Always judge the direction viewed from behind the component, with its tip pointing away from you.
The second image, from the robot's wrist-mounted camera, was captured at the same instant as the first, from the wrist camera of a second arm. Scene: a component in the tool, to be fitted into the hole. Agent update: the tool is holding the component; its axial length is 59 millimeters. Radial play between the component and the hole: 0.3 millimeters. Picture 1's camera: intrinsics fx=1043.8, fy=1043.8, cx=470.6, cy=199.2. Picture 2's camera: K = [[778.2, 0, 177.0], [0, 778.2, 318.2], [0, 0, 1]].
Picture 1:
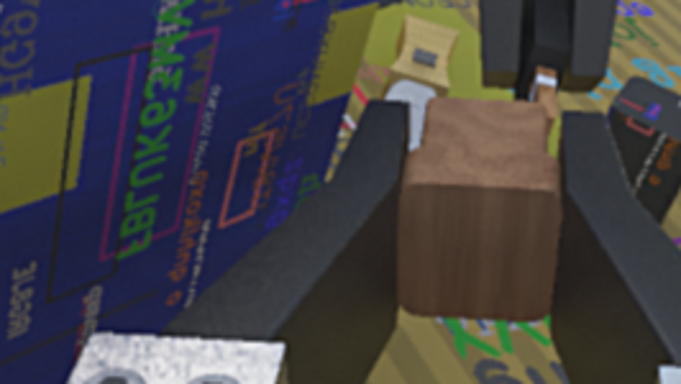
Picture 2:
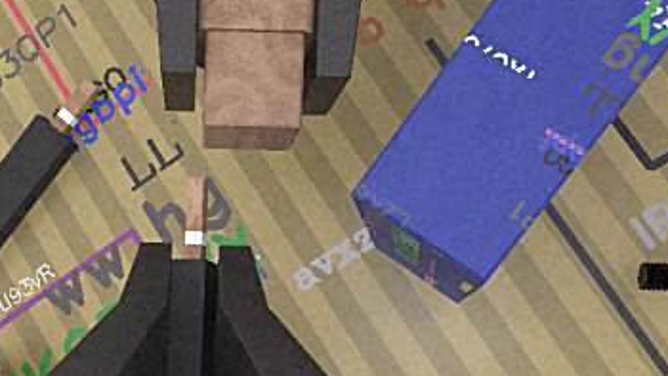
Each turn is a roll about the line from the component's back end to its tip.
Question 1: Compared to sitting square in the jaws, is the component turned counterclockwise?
Yes

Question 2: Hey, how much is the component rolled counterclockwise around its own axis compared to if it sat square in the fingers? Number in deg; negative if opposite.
13.2
